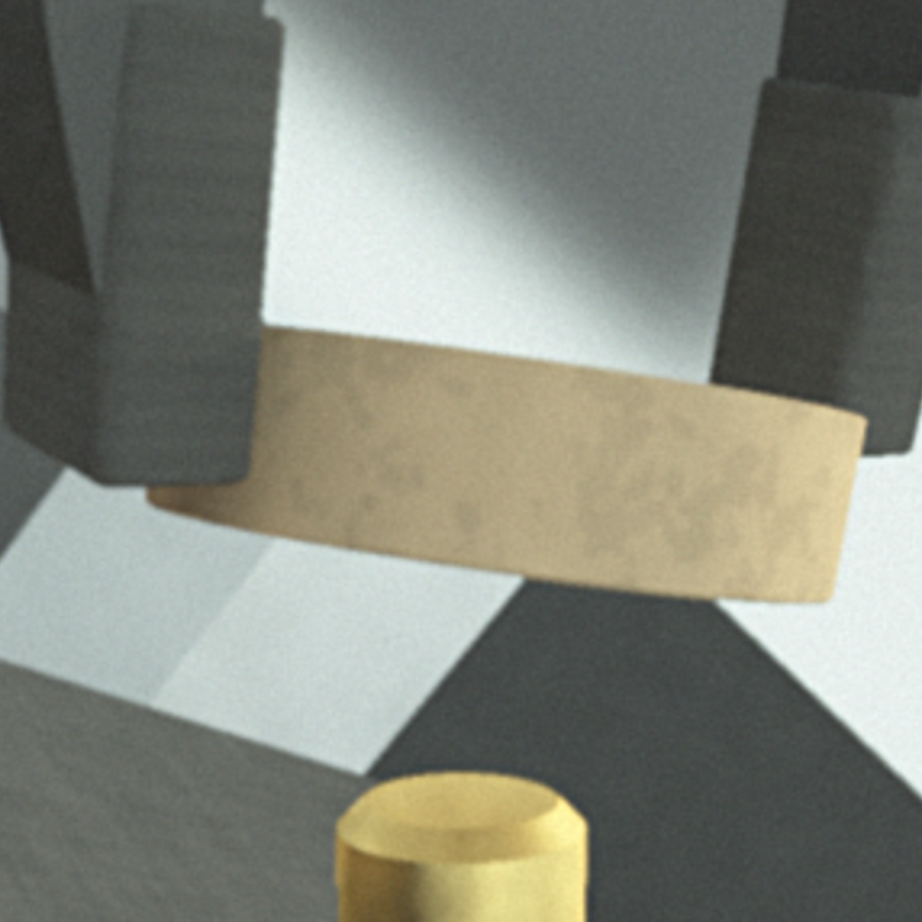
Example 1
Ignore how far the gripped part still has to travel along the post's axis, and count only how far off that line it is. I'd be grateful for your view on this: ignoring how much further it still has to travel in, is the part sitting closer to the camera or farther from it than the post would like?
farther
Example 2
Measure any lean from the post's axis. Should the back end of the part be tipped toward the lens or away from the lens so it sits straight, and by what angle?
Toward the lens, 4.9°
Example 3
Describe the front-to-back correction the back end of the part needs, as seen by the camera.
Leaning toward the camera
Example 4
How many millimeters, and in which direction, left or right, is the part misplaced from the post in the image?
2.1 mm, right
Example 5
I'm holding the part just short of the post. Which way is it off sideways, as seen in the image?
Right.
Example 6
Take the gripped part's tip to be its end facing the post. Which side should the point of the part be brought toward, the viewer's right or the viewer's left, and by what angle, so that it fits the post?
The viewer's right, 8.0°
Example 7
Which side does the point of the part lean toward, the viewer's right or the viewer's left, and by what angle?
The viewer's left, 8.0°
